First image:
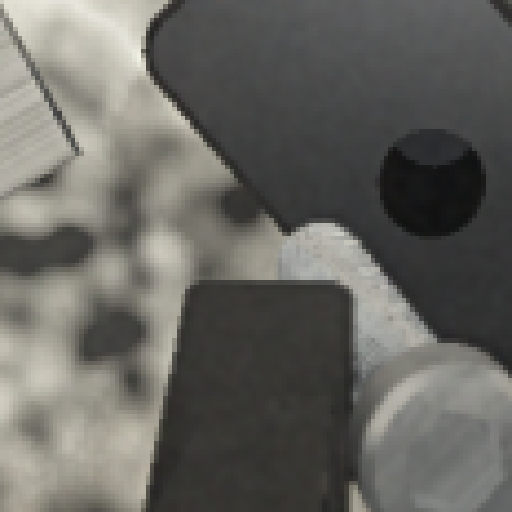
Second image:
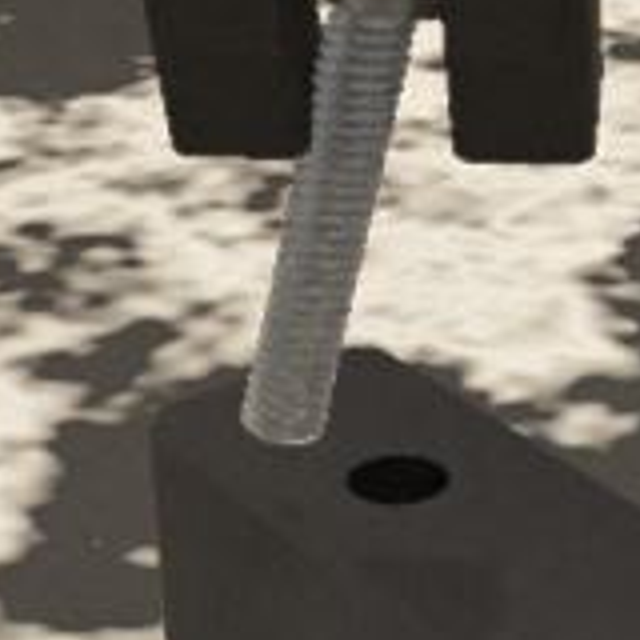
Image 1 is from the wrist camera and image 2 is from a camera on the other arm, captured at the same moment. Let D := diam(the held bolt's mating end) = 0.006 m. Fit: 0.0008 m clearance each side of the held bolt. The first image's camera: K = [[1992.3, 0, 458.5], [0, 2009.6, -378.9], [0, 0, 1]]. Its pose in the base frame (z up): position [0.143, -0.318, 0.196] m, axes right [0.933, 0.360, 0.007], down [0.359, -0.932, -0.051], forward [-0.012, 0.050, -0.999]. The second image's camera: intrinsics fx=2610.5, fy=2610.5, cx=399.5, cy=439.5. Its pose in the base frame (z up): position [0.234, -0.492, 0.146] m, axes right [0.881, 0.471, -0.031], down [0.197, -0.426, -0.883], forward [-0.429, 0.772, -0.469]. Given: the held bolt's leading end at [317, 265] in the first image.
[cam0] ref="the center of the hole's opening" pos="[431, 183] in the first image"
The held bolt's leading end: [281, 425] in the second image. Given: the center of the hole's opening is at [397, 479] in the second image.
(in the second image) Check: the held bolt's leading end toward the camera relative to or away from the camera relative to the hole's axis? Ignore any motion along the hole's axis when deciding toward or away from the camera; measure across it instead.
toward

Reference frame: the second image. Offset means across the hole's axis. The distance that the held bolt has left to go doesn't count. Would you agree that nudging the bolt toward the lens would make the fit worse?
Yes

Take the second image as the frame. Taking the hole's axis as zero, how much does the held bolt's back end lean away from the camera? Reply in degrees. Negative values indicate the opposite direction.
-2.6

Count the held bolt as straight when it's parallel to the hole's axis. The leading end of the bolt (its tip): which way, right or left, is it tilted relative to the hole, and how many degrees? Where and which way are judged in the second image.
Left, 14.0°

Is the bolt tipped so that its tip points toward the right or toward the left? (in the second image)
Its tip points toward the left.
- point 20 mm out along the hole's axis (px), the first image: [429, 260]
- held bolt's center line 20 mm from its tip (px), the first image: [382, 359]
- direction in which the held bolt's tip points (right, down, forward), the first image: [-0.25, 0.05, 0.97]
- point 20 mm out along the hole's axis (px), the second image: [388, 223]
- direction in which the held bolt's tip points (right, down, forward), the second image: [-0.21, 0.85, 0.49]
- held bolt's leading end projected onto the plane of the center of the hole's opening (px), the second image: [285, 503]
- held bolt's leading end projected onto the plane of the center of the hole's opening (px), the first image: [323, 241]

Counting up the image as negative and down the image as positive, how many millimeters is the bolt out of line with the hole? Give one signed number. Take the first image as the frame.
+4.0 mm

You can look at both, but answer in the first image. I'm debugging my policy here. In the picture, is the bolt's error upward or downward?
Downward
